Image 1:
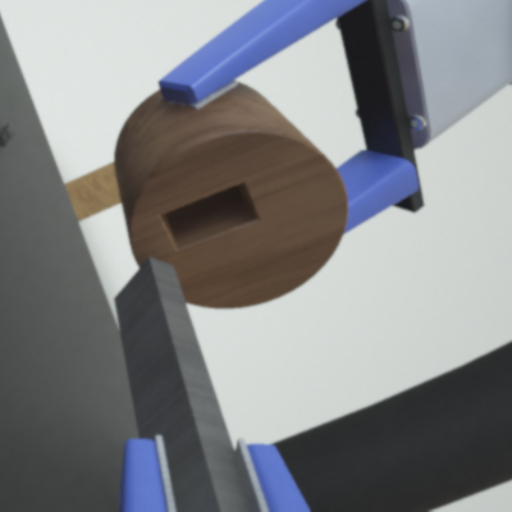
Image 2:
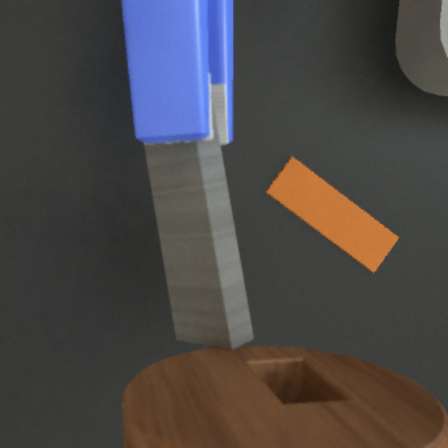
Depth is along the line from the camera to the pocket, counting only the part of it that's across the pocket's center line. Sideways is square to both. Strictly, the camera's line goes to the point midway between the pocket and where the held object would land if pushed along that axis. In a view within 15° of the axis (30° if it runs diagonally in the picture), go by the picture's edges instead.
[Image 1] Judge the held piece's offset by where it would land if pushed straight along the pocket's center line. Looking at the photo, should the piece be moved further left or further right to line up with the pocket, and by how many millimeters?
Further right, 21 mm

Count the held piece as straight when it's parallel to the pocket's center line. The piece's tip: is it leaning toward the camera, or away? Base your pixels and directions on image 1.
toward

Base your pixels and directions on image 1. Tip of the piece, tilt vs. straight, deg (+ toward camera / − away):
7°

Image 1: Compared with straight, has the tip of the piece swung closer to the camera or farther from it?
closer

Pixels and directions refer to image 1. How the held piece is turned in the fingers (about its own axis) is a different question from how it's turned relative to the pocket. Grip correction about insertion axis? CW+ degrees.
-27°

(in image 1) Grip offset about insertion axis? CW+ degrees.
+27°

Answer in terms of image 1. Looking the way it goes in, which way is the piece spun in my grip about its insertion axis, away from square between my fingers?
Clockwise

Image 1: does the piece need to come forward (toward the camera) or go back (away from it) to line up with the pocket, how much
forward, 13 mm

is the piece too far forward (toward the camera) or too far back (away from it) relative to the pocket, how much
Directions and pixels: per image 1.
too far back, 13 mm

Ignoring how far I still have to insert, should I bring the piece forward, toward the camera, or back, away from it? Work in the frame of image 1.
I should bring it forward.

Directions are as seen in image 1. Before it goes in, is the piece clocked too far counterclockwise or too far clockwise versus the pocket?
counterclockwise

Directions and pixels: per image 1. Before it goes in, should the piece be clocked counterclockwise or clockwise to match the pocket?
clockwise

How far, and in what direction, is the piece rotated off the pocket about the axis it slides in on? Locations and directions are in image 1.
35 degrees counterclockwise
